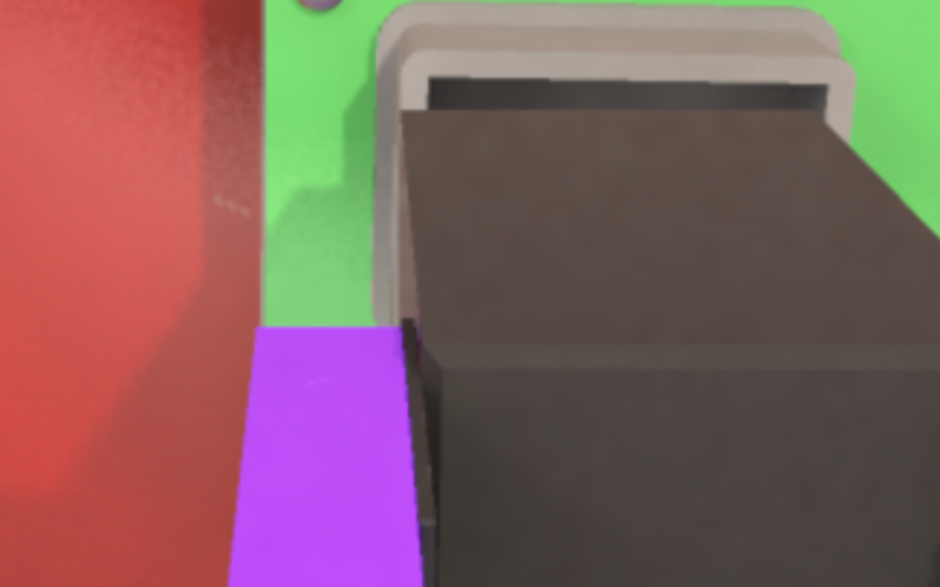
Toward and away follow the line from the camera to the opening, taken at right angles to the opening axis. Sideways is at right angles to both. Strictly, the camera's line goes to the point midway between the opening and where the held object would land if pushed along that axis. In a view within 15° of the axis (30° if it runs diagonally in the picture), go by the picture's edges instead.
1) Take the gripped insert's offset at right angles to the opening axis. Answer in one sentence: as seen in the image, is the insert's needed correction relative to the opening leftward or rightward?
Its needed correction is rightward.

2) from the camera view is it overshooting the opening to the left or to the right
to the left

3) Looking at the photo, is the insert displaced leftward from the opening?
Yes

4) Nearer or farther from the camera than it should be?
nearer

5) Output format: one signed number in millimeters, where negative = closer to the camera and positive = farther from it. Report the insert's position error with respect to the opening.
-2.0
